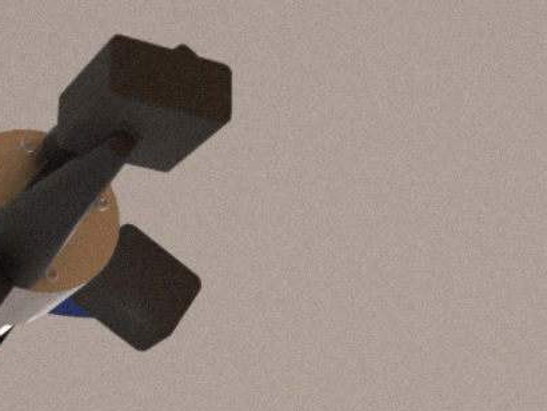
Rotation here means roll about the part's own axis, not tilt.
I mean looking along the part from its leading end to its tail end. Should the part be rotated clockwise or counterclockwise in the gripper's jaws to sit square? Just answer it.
clockwise
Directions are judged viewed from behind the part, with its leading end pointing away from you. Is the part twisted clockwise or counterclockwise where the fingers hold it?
clockwise
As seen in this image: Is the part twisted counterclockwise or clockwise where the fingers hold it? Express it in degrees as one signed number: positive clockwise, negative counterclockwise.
-30
